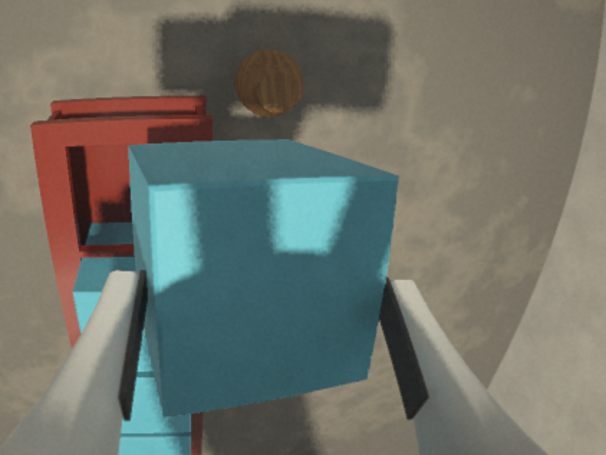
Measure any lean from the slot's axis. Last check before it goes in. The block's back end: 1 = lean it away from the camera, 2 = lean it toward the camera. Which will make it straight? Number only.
1

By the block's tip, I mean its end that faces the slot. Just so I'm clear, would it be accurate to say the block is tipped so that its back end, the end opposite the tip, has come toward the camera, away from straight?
Yes

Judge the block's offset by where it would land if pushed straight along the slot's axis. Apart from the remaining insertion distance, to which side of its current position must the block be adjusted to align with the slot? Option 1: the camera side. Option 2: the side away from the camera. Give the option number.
2

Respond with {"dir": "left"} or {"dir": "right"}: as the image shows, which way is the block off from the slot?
{"dir": "right"}

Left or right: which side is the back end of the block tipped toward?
Right

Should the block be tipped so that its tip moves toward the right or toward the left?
Its tip should move toward the right.
